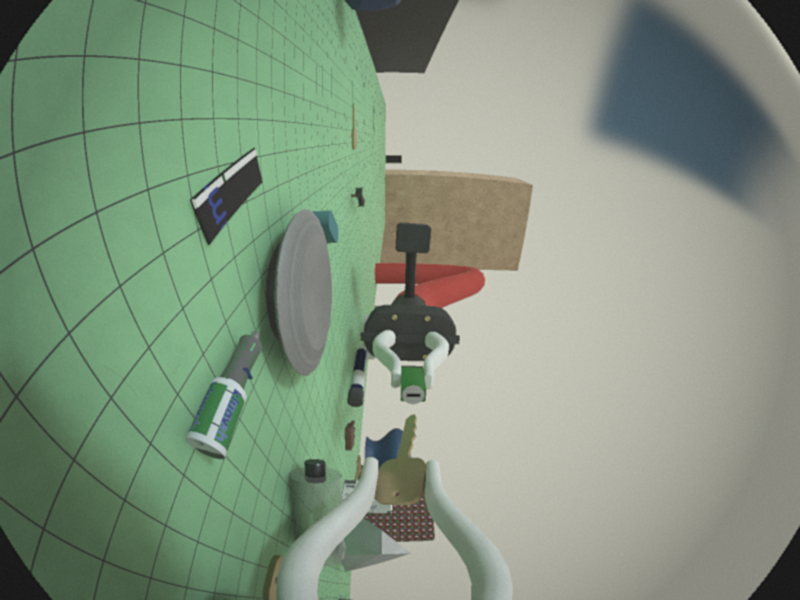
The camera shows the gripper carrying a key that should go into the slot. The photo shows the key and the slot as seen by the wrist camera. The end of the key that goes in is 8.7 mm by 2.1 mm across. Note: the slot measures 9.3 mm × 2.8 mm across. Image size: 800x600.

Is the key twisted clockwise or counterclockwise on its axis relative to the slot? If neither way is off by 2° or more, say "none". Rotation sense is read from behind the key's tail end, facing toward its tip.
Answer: Counterclockwise
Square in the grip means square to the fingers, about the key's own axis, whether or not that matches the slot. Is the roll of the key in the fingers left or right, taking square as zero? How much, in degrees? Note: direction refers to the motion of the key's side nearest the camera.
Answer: 26° left
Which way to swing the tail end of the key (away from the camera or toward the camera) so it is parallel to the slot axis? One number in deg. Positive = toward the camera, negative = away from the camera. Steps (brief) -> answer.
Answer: Tip at (413, 415)
50 mm back along its center line: (398, 486)
If it were straight, that would be at (417, 473)
The difference has a component of 16.5 px away from the camera
At about 1.33 px/mm, that's 16.5 / 1.33 = 12.4 mm
Its tail end leans asin(12.4 / 50) = 14° that way, so its tip points toward the camera
Final answer: +14
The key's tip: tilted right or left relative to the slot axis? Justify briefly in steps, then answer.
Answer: Tip at (413, 415)
50 mm back along its center line: (398, 486)
If it were straight, that would be at (417, 473)
The difference has a component of 19.8 px left
At about 2.09 px/mm, that's 19.8 / 2.09 = 9.5 mm
Its tail end leans asin(9.5 / 50) = 11° that way, so its tip points right
Final answer: Right
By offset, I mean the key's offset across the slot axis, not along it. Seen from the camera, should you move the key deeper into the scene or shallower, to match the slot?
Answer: Shallower
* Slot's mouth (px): (413, 395)
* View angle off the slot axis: 30°
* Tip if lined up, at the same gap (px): (414, 410)
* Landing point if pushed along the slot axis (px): (412, 399)
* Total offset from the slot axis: 3.4 mm
